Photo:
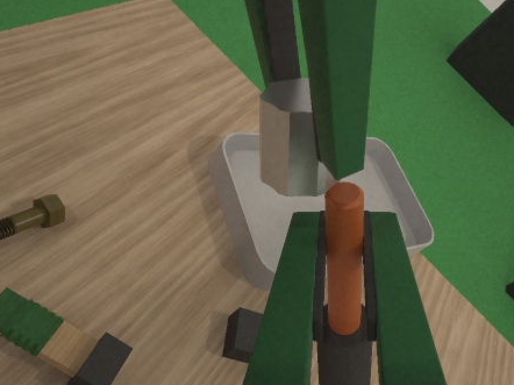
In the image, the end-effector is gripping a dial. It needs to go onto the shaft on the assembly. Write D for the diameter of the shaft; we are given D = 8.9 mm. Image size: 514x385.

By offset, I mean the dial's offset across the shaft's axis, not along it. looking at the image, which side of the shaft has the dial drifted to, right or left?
left
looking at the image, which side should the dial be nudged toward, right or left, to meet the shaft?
right
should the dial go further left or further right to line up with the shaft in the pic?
further right
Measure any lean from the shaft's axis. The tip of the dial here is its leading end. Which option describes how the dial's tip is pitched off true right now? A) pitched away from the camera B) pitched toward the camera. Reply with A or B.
B
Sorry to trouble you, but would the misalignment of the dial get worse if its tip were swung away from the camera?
No
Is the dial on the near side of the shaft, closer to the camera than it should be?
No
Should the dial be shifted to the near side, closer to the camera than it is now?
Yes
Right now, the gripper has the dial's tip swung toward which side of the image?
Left
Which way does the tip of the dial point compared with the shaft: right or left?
Left
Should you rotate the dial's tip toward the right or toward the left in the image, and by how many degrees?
Toward the right, 5°
